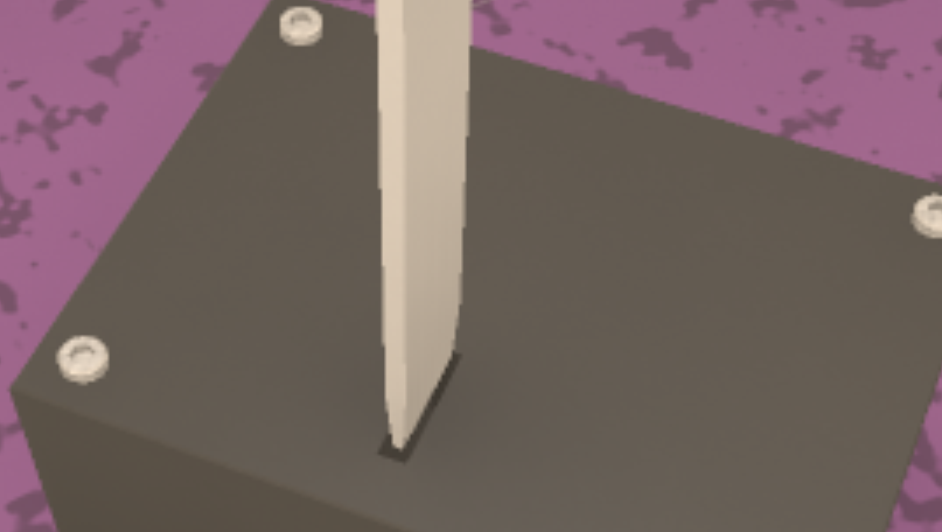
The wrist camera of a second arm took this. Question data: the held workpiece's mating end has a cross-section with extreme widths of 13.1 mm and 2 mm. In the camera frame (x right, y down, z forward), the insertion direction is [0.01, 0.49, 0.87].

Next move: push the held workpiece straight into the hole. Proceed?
Yes. It's lined up and straight, so push it straight in.
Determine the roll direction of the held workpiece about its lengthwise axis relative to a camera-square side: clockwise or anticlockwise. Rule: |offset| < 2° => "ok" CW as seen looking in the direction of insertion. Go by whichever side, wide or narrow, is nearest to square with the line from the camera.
Clockwise
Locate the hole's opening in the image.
(420, 403)
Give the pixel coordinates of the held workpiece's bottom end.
(423, 400)
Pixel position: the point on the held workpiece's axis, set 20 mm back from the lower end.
(424, 260)
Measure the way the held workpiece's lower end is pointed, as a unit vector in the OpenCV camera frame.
[0.01, 0.49, 0.87]
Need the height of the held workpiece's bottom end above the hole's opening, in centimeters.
0.10
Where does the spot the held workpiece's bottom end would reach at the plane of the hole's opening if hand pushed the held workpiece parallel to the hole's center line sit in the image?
(422, 406)
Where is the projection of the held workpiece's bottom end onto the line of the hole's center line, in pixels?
(420, 397)
